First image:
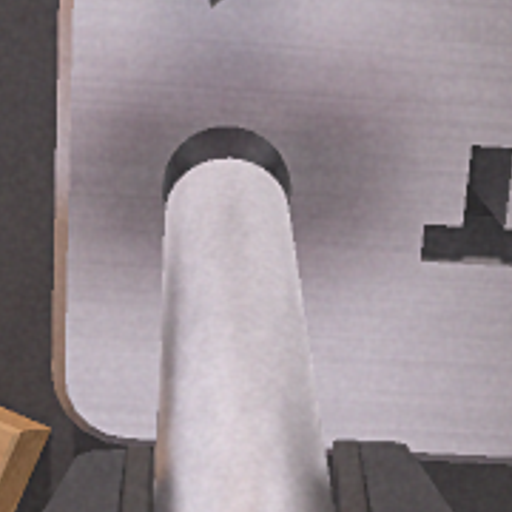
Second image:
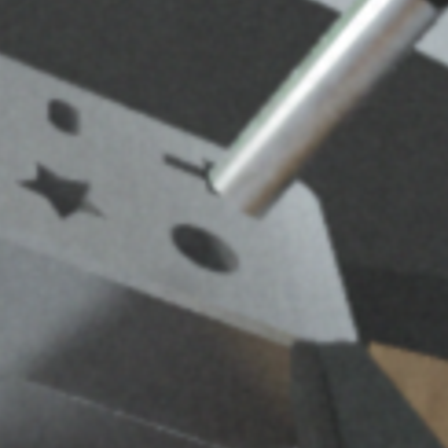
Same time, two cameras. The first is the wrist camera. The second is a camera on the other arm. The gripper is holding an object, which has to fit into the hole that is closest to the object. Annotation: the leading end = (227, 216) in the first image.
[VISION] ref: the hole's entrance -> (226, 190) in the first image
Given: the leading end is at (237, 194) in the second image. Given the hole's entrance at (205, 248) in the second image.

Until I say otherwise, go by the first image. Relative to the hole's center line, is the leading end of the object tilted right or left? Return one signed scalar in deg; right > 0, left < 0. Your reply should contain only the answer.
-1

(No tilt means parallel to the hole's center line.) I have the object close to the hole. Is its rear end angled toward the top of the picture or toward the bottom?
Bottom

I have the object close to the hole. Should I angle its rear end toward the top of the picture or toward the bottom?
Top

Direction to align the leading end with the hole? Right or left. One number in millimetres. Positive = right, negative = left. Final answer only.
0
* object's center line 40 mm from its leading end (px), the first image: (239, 442)
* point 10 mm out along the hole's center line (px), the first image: (226, 211)
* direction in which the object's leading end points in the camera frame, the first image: [-0.07, -0.49, 0.87]
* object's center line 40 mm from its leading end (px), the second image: (392, 15)
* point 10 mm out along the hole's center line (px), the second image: (231, 204)
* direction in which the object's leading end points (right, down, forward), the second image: [-0.61, 0.71, 0.36]
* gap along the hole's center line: 12 mm
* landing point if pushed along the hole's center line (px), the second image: (205, 248)
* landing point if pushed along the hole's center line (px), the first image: (227, 190)
